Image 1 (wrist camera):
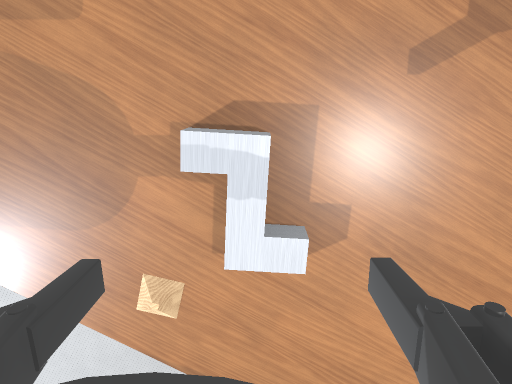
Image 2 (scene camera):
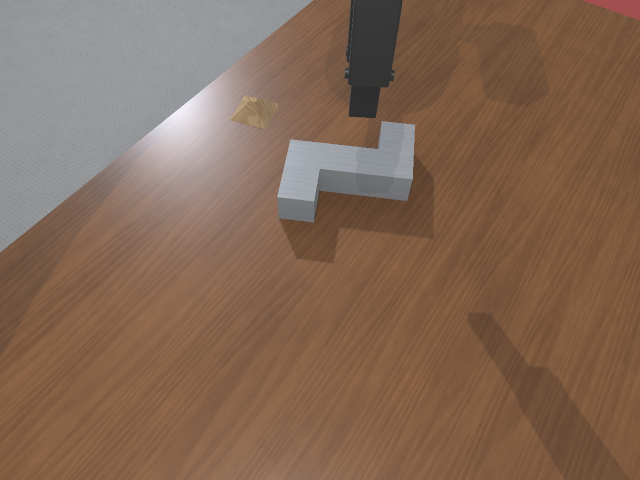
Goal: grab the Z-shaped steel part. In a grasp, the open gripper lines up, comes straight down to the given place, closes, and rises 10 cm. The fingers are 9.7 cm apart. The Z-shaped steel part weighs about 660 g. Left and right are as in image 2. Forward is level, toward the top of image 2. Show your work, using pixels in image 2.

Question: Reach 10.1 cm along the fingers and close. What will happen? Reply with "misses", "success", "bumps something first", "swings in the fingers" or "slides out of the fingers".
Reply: Open fingertips: (349, 224) and (352, 122)
Their height above the table: 1.2 cm
Way in: clear.
The fingers overlap it by 1.1 cm from their tips.
Width at the pads: 2.4 cm
Once gripped, the pads press on it head-on.
Weight: about 660 g
Center of mass: (348, 170), 0.2 cm horizontally from the middle of where it's gripped
The pads can hold that.
Answer: success
